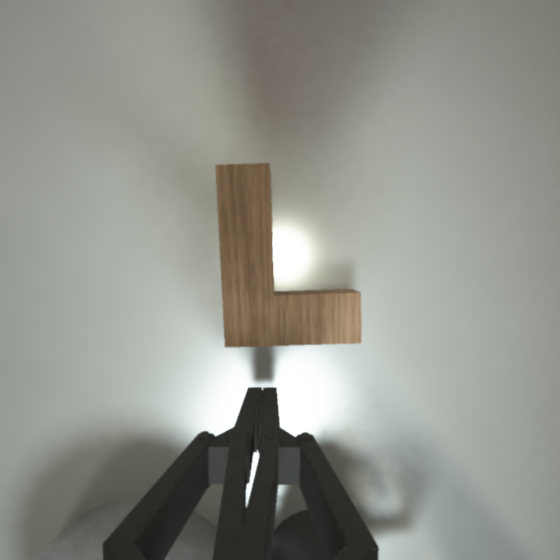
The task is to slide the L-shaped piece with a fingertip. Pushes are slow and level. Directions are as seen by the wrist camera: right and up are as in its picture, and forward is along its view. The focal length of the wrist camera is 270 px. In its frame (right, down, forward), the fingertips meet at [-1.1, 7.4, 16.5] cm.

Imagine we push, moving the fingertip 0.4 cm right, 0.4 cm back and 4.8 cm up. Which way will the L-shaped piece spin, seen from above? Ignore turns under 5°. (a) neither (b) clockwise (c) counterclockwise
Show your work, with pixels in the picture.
The push goes from [262, 400] to [268, 322].
In the picture, it goes mostly up.
The center of mass is at [270, 277].
The push's line passes through the center of mass.
Pushing up, through the center of mass, slides it with almost no turn.
Answer: a

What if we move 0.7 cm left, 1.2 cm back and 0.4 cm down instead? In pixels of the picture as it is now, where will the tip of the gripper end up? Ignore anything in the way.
[247, 416]
